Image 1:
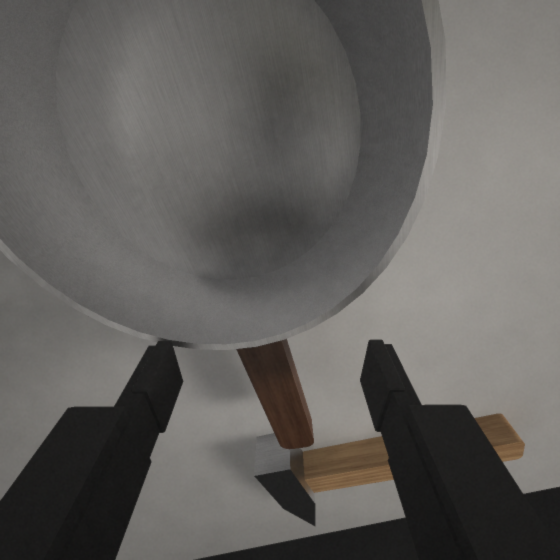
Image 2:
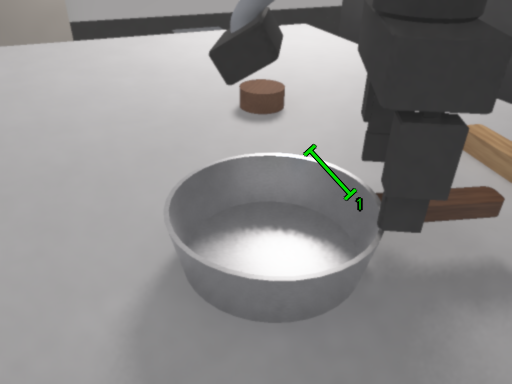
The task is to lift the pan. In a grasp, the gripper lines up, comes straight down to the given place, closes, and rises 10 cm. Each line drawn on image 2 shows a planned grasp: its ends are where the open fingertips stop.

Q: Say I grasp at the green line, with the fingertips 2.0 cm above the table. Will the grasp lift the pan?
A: No
